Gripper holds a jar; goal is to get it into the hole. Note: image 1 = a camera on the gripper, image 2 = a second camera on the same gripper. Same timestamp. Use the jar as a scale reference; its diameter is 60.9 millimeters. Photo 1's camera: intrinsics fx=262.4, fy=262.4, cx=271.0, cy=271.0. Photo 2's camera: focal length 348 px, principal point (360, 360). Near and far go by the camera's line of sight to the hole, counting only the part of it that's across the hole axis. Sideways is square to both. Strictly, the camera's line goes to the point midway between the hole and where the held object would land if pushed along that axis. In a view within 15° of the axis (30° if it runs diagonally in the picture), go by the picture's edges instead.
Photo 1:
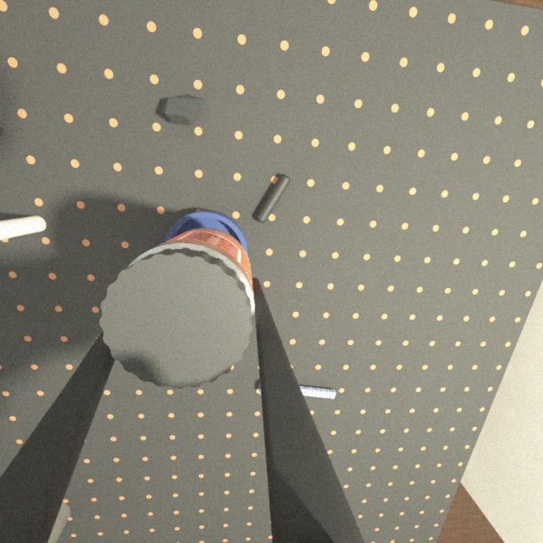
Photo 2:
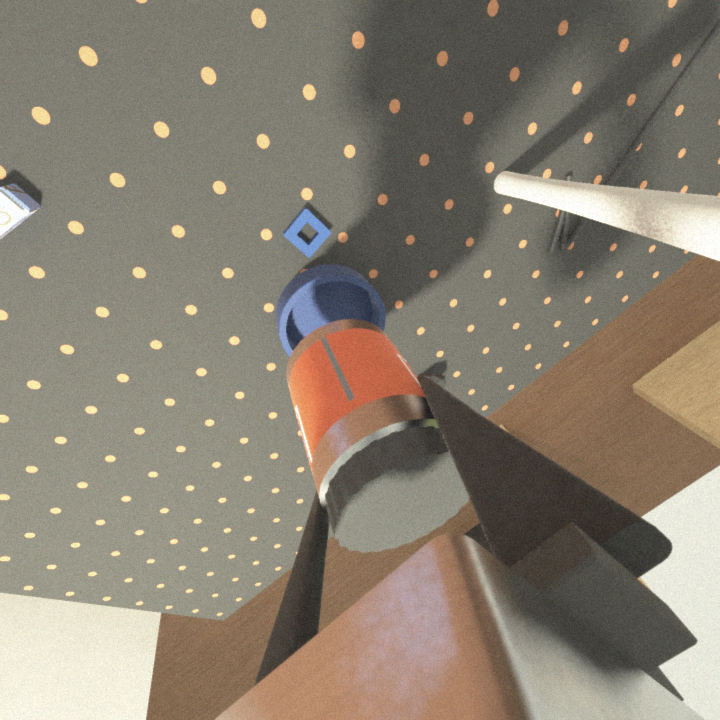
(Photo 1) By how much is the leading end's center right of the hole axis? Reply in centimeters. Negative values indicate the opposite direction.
0.66
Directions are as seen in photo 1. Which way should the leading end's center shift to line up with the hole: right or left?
left
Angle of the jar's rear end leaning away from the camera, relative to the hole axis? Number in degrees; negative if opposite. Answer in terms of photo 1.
-3
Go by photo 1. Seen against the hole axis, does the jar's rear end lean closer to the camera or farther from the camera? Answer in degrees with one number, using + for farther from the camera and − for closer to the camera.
-3
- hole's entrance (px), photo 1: (206, 254)
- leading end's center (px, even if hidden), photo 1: (207, 270)
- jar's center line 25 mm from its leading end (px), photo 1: (202, 279)
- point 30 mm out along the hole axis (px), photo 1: (200, 263)
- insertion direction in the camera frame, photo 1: [-0.09, -0.31, 0.95]
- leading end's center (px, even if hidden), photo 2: (340, 365)
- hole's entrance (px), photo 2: (334, 327)
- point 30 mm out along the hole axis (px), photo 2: (347, 351)
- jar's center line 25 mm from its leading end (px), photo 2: (355, 394)
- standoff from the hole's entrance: 3.93 cm
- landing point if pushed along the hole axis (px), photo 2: (325, 332)
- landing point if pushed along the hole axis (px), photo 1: (214, 256)
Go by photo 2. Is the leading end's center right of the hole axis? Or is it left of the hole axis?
left
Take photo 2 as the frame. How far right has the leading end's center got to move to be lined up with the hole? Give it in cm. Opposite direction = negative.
0.67
